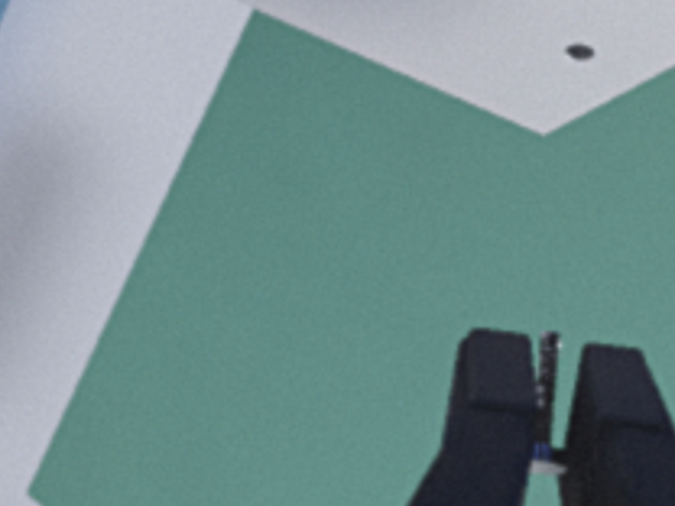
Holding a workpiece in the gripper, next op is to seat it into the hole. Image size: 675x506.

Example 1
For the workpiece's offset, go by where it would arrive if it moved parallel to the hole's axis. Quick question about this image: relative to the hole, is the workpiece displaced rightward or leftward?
It's displaced leftward.
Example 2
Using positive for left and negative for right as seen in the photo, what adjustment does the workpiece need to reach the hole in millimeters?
-0.8 mm
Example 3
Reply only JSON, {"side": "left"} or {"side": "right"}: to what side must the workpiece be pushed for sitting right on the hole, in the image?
{"side": "right"}
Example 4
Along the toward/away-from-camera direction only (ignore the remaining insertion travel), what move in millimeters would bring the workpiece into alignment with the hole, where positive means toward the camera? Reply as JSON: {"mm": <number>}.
{"mm": 3.8}
